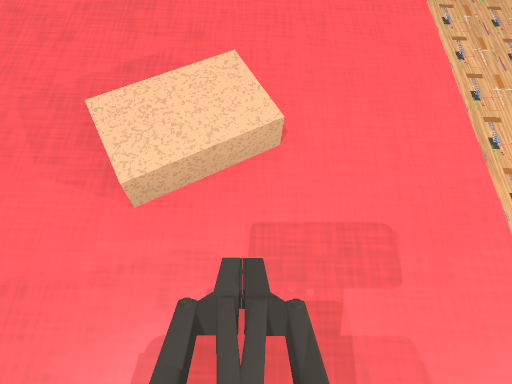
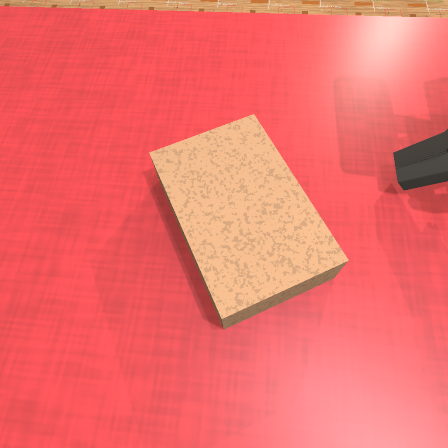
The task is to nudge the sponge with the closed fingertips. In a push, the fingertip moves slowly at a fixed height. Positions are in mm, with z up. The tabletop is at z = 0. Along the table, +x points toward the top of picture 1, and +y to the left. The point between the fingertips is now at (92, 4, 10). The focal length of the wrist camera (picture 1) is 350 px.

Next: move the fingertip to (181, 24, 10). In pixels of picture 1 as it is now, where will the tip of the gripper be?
(212, 123)

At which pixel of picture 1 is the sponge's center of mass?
(187, 123)

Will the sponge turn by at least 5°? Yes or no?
Yes

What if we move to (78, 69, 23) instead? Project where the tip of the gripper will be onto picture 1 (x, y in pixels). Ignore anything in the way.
(91, 288)

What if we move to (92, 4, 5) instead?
(242, 269)
